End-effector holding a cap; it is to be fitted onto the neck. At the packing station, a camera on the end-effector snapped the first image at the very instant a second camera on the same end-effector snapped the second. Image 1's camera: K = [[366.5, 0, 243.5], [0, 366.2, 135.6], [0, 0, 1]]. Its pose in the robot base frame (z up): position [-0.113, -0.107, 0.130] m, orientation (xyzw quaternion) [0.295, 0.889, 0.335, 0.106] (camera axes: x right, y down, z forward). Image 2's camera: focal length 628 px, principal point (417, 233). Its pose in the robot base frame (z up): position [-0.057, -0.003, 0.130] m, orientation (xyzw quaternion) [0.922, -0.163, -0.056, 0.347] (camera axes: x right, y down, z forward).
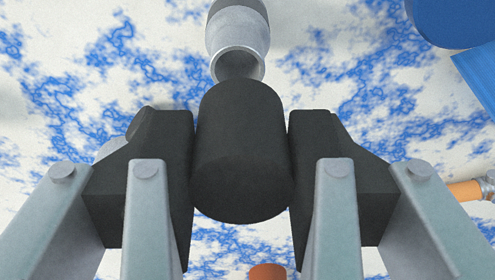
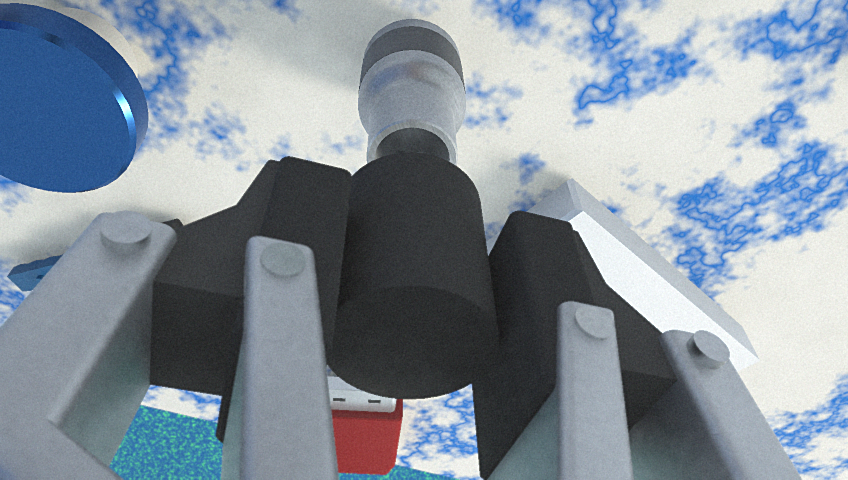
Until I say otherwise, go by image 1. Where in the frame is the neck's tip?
(237, 70)
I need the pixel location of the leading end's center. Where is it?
(241, 113)
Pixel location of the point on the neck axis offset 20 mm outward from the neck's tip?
(237, 112)
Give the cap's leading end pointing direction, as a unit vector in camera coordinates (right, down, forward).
[-0.01, -0.66, 0.75]
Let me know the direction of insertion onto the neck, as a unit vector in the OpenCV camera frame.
[-0.01, -0.66, 0.75]
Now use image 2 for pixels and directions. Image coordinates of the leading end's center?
(410, 210)
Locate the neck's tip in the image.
(412, 160)
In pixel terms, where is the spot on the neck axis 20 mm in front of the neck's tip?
(412, 233)
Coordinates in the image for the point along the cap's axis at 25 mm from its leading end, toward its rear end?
(410, 336)
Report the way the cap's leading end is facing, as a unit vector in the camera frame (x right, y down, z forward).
[-0.01, -0.66, 0.75]
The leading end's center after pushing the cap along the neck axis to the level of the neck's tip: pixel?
(410, 148)
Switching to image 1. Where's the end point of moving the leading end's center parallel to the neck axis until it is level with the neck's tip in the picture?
(241, 77)
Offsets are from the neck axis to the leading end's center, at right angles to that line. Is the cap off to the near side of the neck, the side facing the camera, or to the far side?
far
